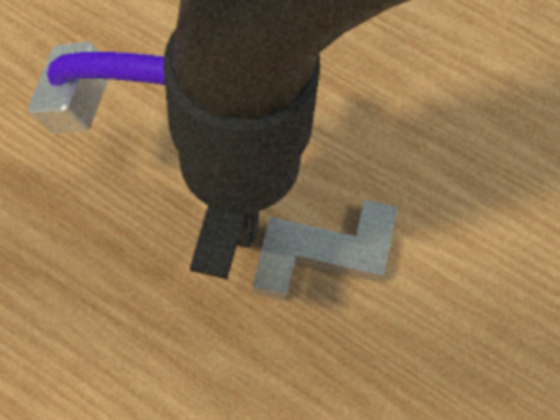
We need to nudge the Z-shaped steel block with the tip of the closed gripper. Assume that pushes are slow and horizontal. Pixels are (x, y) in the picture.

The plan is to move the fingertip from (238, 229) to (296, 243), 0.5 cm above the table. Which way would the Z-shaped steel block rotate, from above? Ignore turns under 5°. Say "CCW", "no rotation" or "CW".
no rotation
